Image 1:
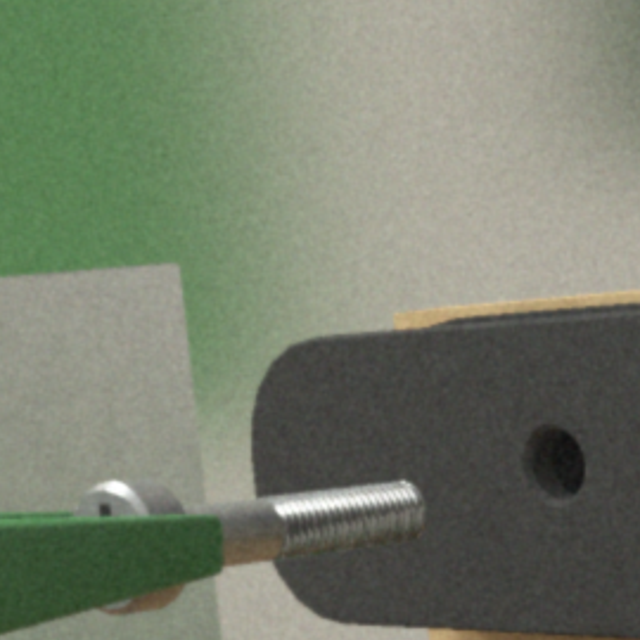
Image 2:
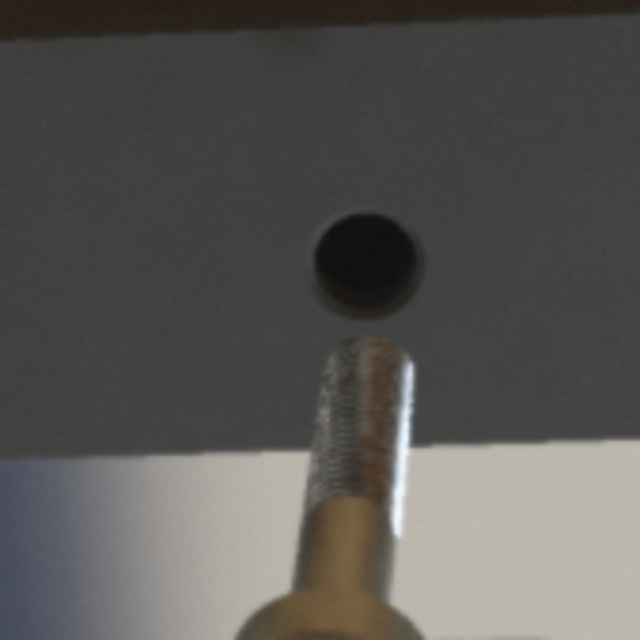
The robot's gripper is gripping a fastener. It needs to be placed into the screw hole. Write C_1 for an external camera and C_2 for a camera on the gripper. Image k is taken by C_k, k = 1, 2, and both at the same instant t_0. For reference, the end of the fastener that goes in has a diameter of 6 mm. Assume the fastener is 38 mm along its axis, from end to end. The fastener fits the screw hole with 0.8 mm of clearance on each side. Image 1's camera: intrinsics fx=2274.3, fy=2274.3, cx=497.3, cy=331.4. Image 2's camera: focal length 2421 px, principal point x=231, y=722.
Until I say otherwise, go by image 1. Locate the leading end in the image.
x=405, y=511
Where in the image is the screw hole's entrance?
x=554, y=465
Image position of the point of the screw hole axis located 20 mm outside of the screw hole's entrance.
x=419, y=494
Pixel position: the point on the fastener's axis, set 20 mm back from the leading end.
x=260, y=530
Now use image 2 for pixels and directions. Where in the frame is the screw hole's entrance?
x=365, y=264
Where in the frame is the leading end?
x=369, y=373
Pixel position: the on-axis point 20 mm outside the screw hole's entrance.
x=369, y=379
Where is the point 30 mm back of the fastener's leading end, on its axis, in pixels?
x=336, y=634
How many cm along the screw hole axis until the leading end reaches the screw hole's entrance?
2.21 cm
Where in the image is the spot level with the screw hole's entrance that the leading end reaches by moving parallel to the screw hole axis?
x=364, y=246
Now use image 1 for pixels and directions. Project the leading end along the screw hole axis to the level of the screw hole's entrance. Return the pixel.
x=555, y=478
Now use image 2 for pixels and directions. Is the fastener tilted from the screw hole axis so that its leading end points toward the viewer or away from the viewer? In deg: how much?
toward, 4°
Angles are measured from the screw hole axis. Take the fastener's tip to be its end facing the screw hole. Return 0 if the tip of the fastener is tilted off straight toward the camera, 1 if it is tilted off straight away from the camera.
0
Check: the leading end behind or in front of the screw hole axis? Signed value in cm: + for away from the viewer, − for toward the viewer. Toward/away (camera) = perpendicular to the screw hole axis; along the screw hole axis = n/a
-0.14
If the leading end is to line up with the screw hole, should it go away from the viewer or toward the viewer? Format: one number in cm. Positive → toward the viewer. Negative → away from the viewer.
-0.14
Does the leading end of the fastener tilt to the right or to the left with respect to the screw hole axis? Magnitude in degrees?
right, 5°
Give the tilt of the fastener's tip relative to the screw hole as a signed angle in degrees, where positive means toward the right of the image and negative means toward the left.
+5°
